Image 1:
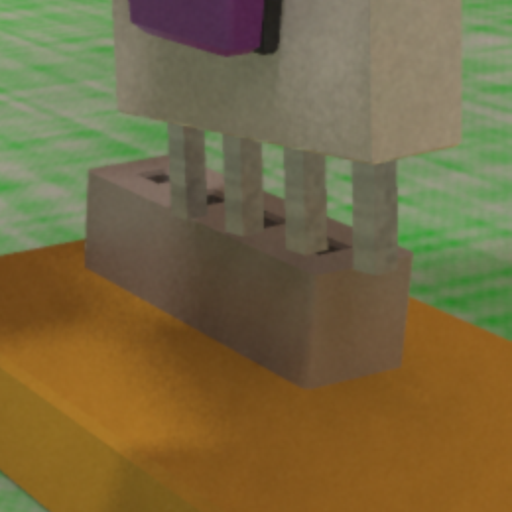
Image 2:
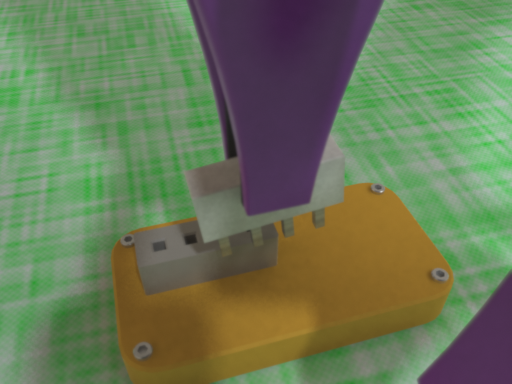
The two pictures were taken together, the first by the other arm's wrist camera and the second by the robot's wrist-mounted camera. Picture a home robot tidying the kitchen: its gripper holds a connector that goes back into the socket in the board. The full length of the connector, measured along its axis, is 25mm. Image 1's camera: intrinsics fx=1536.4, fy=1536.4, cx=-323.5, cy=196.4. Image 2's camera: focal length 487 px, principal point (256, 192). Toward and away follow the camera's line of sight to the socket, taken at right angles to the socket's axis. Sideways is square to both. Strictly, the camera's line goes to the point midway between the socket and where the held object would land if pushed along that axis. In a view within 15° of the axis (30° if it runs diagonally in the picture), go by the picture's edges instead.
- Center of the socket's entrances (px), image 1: (236, 207)
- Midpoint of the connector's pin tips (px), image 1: (275, 240)
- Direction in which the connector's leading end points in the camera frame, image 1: [0.11, 0.97, 0.23]
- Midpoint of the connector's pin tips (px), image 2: (272, 237)
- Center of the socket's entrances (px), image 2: (205, 234)
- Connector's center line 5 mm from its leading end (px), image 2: (271, 224)
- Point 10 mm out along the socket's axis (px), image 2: (202, 206)
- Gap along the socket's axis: 3 mm
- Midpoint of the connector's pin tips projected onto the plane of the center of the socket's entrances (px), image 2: (272, 245)
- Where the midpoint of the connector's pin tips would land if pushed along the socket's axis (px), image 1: (272, 271)
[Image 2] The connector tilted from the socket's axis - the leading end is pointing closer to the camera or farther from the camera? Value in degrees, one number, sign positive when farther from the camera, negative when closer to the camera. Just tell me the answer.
2.8
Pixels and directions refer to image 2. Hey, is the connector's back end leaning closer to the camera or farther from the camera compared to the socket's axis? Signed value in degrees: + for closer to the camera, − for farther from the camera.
2.8
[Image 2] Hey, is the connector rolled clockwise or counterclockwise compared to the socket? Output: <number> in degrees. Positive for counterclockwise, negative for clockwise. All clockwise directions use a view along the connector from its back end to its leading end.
0.3
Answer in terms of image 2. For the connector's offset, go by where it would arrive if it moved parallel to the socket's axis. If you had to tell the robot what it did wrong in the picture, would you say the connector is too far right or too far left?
I'd say it's too far right.
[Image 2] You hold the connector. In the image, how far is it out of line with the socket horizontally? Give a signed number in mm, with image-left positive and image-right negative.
-17 mm
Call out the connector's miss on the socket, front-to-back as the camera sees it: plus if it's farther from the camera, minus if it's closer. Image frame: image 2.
-5 mm
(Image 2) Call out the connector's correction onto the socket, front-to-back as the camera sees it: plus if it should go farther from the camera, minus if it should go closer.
+5 mm
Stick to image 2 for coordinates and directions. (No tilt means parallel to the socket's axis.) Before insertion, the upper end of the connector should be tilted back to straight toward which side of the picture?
Right
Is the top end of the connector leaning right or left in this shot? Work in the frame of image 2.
Left.
